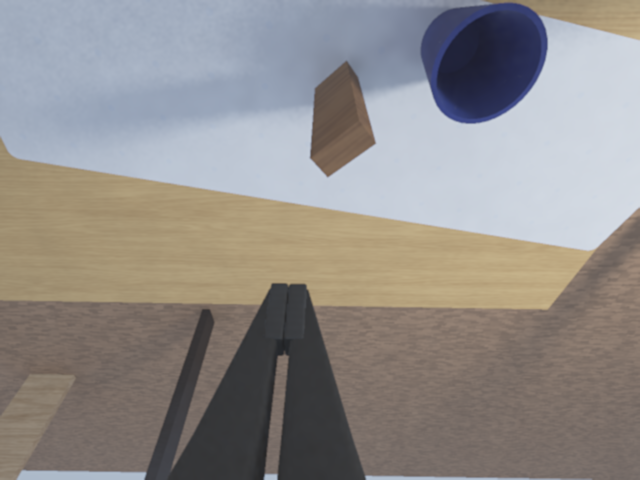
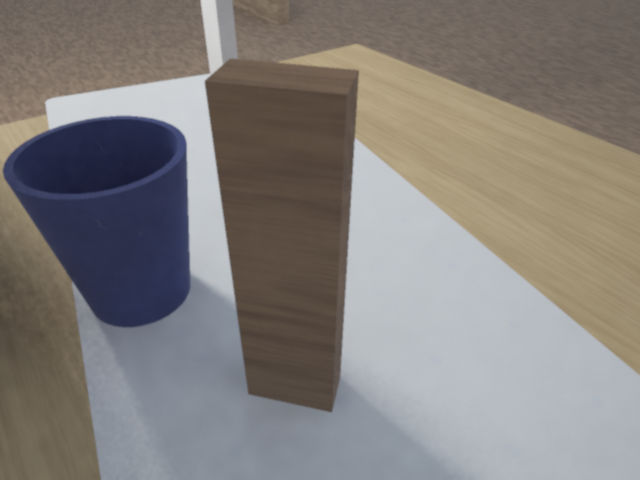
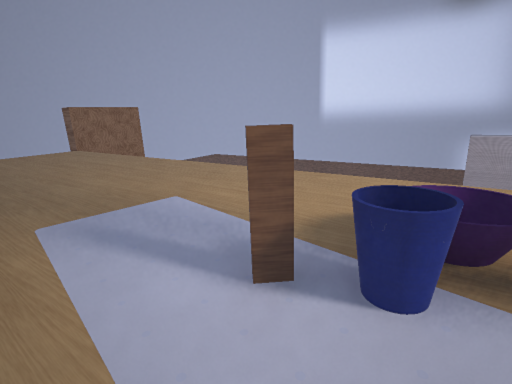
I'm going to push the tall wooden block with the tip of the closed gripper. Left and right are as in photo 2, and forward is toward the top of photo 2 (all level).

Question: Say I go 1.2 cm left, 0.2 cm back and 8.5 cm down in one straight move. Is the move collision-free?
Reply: Yes.
